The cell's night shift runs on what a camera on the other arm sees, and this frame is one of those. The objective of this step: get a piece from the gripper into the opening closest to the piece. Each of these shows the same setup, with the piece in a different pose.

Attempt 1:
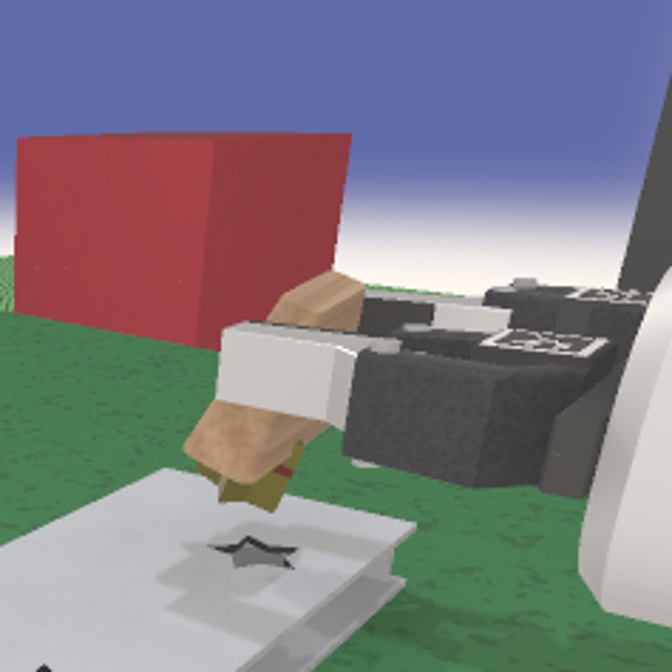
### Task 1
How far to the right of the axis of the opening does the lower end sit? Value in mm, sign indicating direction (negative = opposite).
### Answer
-5

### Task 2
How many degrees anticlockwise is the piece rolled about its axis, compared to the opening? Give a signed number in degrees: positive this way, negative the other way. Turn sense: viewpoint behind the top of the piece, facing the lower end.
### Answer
+1

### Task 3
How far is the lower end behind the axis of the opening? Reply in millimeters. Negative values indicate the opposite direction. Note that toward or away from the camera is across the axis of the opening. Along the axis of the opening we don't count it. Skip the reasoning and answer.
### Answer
+2

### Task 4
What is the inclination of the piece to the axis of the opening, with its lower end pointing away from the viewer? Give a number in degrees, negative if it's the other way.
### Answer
+13
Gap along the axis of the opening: 15 mm

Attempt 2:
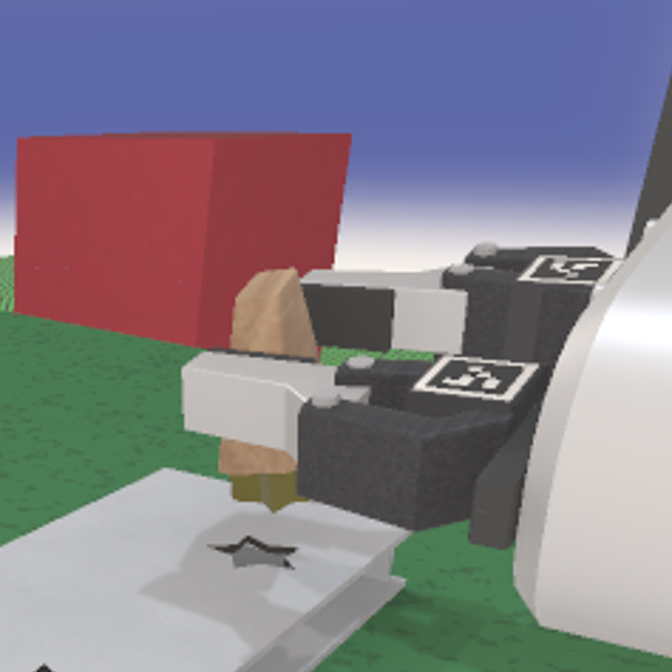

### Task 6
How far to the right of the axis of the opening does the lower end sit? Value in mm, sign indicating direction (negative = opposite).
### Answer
+4

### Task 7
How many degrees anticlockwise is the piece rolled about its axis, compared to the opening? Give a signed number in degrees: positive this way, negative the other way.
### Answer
+14

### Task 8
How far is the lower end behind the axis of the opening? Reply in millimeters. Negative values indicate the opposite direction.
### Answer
+5

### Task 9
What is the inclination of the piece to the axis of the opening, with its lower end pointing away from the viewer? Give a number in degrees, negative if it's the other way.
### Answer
+4
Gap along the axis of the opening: 13 mm

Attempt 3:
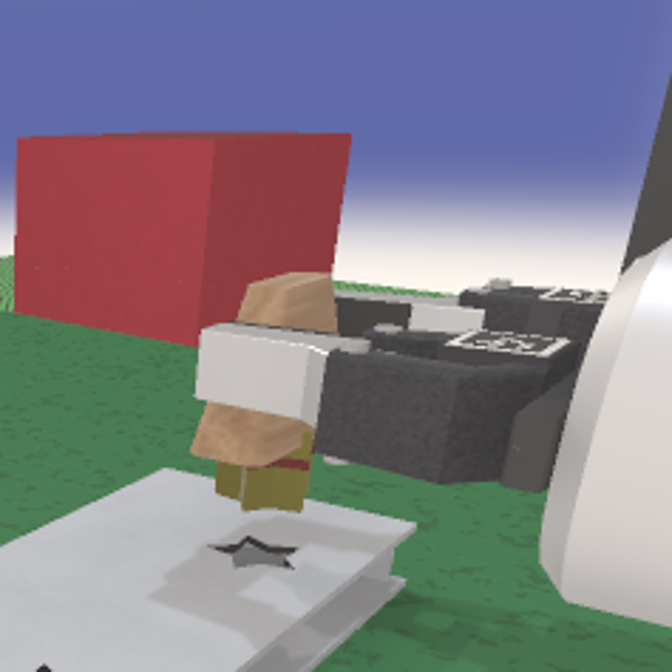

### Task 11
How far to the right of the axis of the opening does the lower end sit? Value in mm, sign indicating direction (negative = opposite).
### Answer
0

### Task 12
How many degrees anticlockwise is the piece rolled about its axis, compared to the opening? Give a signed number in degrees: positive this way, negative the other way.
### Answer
0

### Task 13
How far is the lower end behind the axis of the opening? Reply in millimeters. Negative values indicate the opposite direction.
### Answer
0

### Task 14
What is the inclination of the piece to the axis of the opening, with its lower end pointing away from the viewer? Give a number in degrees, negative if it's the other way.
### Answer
0
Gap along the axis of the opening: 13 mm

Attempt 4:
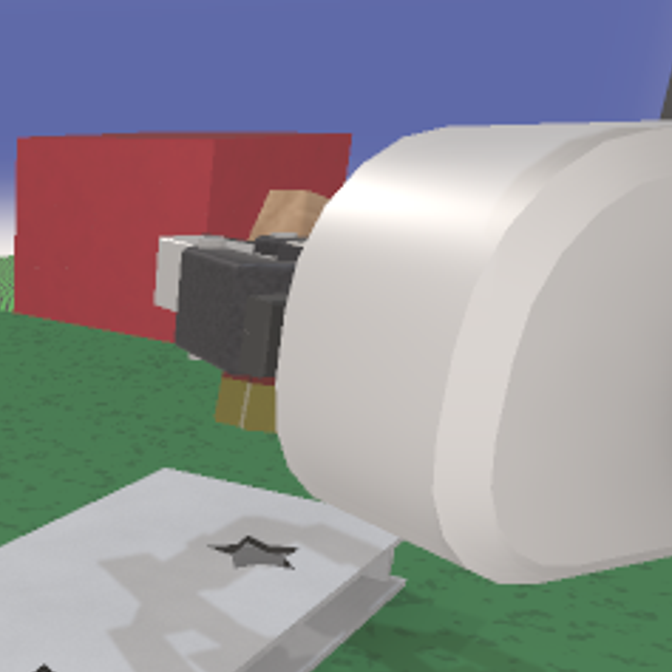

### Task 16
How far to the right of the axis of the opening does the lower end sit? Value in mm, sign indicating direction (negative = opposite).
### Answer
-2

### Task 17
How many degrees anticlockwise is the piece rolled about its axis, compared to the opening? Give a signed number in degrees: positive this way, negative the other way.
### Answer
0

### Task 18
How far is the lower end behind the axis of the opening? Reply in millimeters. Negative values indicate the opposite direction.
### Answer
+1

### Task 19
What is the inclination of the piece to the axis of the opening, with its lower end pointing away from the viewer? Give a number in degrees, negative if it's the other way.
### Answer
-11
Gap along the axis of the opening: 30 mm

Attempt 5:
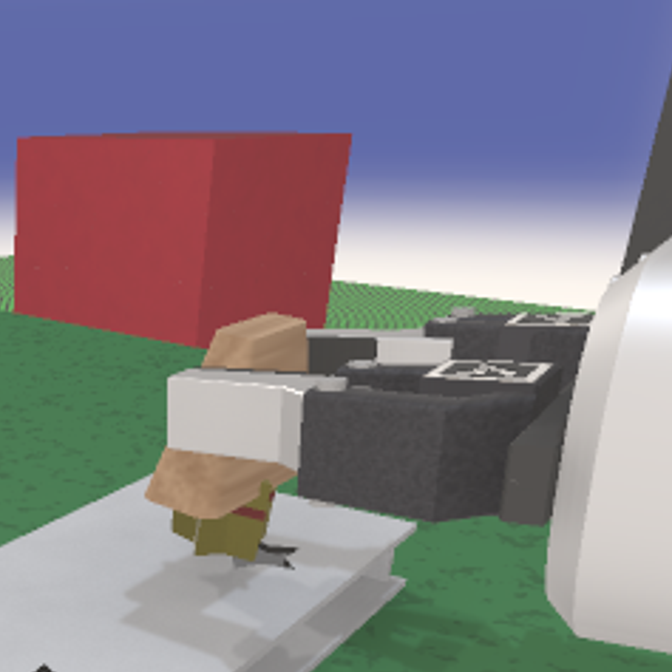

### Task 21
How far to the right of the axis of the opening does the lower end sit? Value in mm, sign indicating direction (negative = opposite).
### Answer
-9

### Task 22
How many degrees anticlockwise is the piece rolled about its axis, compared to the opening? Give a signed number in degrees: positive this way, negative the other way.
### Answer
-1

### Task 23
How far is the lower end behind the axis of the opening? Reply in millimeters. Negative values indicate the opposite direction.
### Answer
-12

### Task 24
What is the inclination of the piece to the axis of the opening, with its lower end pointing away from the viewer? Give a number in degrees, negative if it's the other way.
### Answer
+2
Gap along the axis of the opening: 6 mm

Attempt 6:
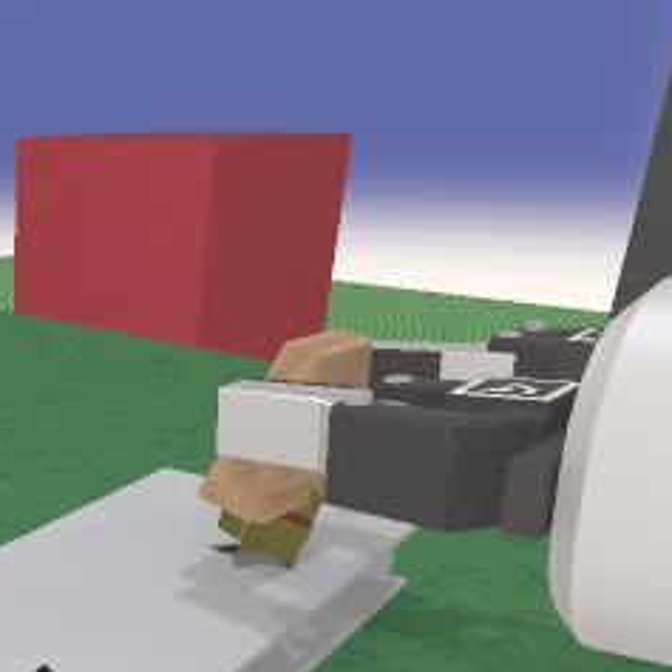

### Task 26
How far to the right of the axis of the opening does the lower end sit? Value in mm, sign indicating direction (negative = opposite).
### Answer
+1

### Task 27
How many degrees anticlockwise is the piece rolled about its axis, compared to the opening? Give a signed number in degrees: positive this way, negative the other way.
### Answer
-5

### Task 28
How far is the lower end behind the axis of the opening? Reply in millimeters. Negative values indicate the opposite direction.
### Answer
+2

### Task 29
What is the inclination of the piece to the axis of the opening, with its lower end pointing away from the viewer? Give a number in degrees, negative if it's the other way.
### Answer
+4
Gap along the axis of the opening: 2 mm

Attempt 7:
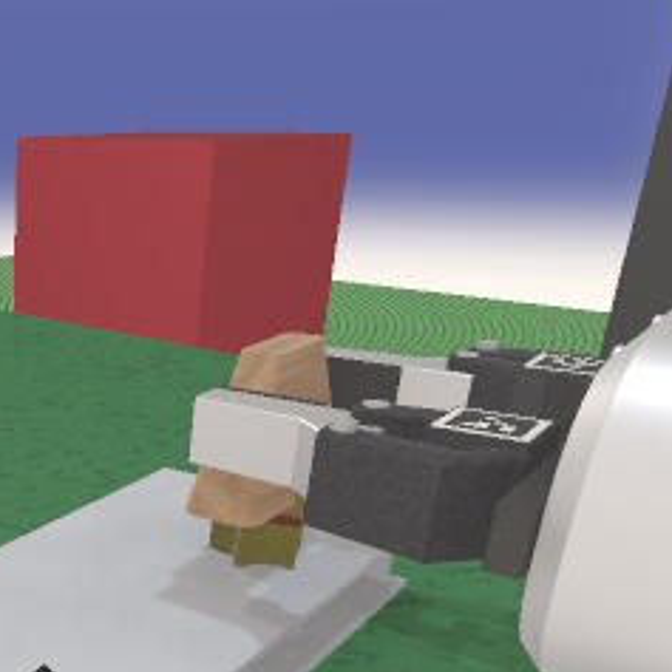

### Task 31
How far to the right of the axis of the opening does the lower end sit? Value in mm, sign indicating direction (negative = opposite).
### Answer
0

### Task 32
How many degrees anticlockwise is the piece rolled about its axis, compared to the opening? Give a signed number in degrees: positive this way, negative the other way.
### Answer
0

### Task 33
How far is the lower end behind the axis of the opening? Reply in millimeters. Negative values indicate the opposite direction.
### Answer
0

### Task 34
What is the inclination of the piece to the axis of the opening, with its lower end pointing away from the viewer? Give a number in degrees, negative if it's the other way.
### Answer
0
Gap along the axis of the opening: 0 mm

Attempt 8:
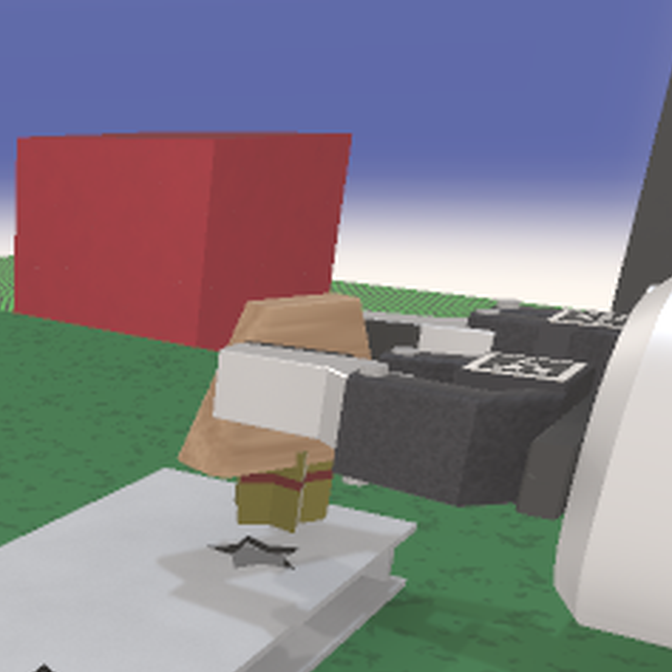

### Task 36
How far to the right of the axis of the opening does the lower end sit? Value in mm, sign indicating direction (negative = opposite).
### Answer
+3

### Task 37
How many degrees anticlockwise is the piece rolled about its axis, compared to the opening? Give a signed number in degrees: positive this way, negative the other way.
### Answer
-26

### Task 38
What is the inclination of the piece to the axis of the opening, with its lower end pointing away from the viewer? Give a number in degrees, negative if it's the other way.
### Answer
0
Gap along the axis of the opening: 9 mm
